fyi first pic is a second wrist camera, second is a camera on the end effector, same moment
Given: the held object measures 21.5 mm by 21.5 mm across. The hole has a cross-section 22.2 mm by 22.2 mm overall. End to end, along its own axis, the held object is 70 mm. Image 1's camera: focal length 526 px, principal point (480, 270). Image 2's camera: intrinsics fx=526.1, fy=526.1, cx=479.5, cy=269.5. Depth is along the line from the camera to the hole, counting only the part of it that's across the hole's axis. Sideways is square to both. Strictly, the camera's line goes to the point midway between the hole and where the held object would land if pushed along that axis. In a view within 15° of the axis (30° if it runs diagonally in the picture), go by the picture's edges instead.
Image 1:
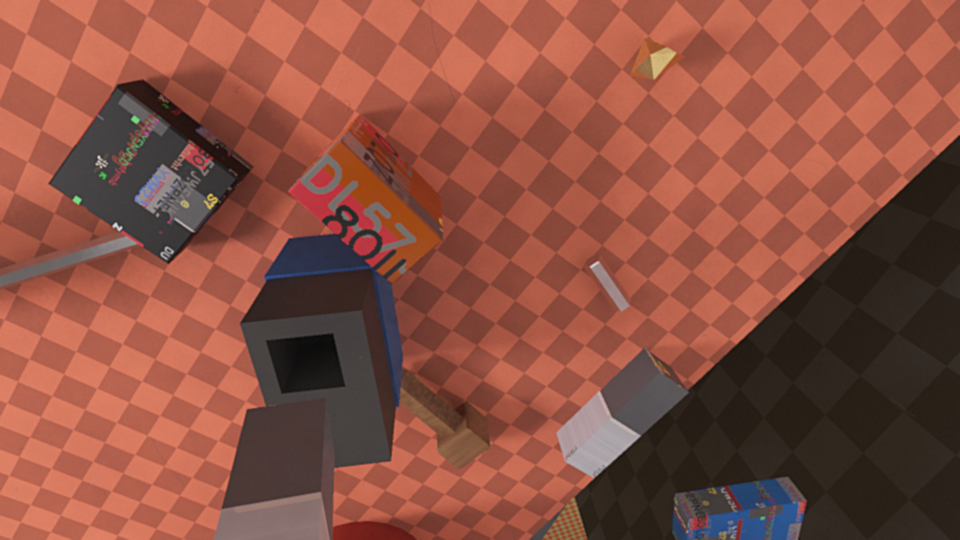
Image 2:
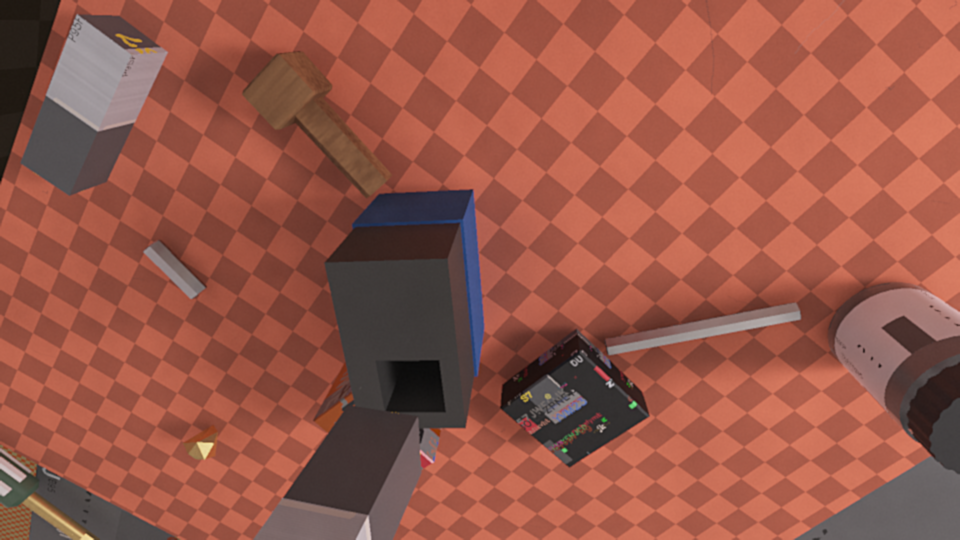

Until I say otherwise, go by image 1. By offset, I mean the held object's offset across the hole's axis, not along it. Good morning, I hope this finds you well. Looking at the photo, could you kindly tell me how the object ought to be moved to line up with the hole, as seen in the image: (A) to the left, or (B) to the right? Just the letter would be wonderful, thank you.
A

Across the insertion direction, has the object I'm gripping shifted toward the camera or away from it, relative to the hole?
It has shifted away from the camera.

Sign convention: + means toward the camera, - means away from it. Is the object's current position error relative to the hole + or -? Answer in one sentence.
The error is -.

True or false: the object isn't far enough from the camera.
False

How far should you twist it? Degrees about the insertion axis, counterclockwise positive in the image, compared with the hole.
+4

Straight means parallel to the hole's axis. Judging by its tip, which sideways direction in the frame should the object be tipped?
Right

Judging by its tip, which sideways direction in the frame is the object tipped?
Left
